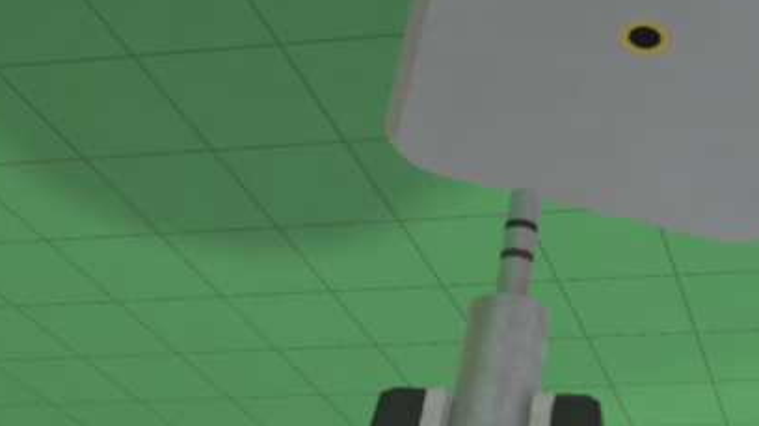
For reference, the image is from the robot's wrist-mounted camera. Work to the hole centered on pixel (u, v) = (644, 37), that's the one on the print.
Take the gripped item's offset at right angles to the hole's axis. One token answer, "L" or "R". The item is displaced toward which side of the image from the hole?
L

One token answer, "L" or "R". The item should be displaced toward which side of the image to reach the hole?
R

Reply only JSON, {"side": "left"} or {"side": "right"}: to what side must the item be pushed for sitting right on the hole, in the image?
{"side": "right"}

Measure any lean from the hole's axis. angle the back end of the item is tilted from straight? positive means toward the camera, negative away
-5°

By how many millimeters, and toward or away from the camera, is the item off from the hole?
9.1 mm away from the camera.
